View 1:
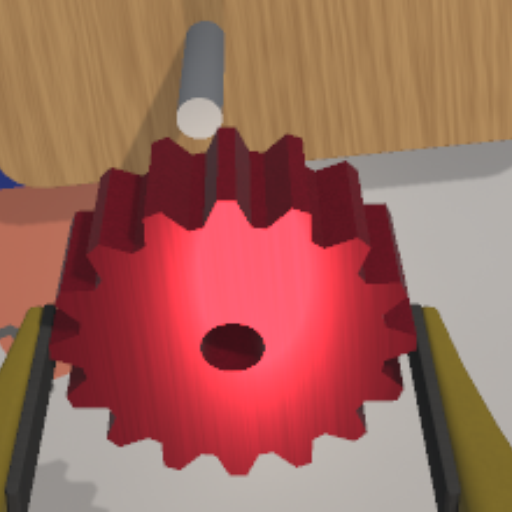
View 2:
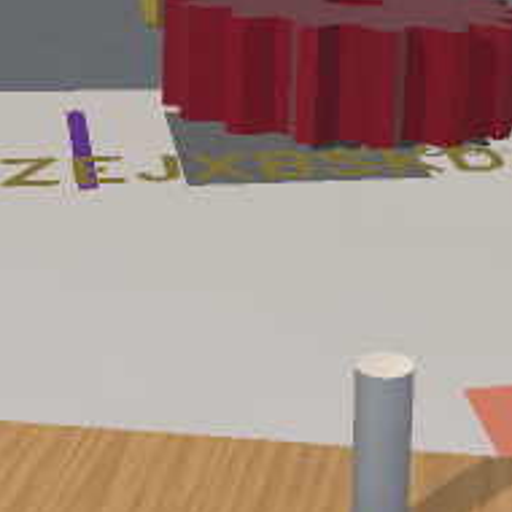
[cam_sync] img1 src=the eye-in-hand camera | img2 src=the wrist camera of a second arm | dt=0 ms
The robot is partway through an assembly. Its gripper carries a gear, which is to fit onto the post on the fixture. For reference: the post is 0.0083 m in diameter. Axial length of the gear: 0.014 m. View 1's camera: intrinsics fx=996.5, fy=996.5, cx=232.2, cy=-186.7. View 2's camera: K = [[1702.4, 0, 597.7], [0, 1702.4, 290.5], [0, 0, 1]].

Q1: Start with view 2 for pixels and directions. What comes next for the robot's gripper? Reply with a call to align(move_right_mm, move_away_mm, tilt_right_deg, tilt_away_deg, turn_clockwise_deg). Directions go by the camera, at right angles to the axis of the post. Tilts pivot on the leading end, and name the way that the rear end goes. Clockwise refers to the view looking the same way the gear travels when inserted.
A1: align(5.9, -2.7, -1, -6, 0)
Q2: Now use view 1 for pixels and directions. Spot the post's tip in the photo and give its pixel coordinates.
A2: (199, 118)
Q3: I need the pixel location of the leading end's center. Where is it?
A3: (232, 263)
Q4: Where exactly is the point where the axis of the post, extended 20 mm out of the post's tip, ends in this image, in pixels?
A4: (194, 186)
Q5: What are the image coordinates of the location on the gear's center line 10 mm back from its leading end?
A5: (232, 321)
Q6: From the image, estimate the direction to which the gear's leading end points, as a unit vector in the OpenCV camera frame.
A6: [0.00, -0.35, 0.93]
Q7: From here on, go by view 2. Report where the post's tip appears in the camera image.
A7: (384, 364)
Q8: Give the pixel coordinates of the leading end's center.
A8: (349, 108)
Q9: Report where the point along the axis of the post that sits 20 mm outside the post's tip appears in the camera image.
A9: (389, 232)
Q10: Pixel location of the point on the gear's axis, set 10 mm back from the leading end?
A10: (352, 33)
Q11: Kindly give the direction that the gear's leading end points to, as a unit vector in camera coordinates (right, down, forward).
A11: [-0.09, 0.95, 0.29]
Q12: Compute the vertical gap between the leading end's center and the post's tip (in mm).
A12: 36.5 mm
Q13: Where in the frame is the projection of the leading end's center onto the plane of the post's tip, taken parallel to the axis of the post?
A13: (343, 355)
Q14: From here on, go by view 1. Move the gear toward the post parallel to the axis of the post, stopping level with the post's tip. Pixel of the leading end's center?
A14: (234, 125)
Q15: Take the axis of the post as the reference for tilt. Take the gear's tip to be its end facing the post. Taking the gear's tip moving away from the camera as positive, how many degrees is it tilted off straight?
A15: -6.3°
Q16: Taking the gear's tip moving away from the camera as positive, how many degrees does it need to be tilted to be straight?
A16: 6.3°
